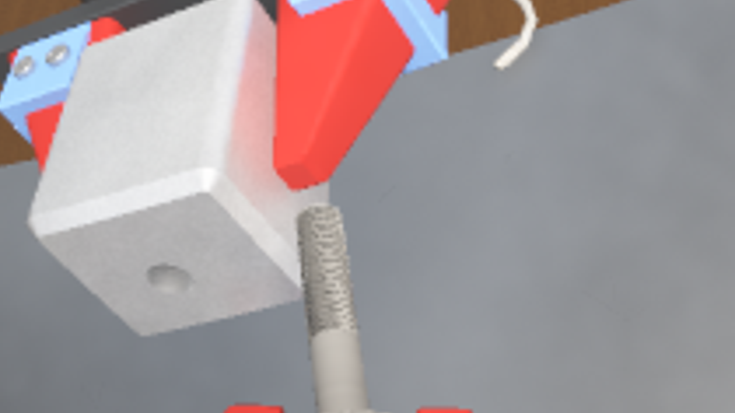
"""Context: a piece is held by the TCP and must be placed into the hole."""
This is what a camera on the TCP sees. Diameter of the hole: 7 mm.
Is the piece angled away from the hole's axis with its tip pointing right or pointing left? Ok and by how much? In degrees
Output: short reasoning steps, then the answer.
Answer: Tip at [318, 217]
20 mm back along its center line: [334, 345]
If it were straight, that would be at [308, 346]
The difference has a component of 25.2 px right
At about 8.76 px/mm, that's 25.2 / 8.76 = 2.9 mm
Its back end leans asin(2.9 / 20) = 8° that way, so its tip points left
Answer: 8° left
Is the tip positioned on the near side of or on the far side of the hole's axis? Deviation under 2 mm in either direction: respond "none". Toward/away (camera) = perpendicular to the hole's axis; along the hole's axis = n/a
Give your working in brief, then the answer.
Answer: Tip at [318, 217], hole at [169, 279]
Gap along the axis ≈ 4.4 mm
Pushed straight in, it lands at [320, 191]
Its miss has a component of 108.1 px to the near side
Scale that way ≈ 4.37 px/mm
Offset = 108.1 / 4.37 = 24.7 mm
Answer: Near side
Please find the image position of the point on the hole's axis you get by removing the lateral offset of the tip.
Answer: [164, 303]
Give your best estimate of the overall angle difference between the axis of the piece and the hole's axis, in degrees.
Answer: 8
